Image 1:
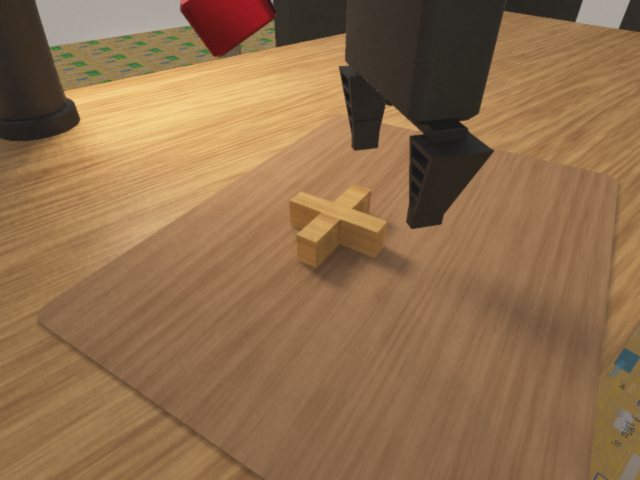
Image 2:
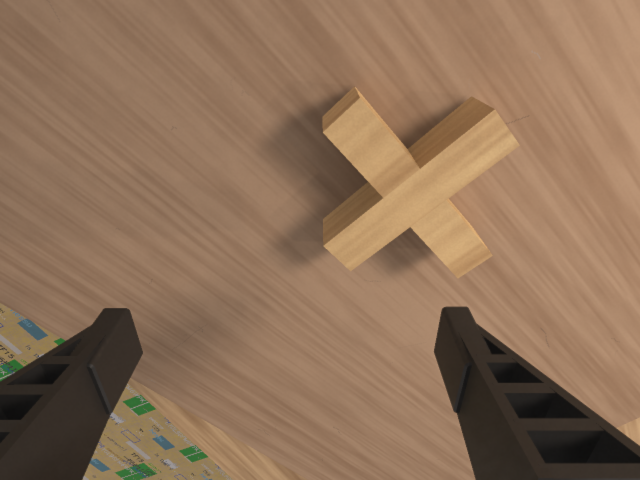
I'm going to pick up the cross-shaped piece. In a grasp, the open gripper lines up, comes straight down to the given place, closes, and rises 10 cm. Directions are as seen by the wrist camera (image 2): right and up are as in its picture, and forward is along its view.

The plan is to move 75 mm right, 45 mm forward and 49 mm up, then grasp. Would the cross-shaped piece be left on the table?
Yes

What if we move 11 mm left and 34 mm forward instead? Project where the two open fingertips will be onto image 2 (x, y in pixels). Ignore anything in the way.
[148, 310] and [380, 309]

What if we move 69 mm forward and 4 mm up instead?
[205, 289] and [393, 288]
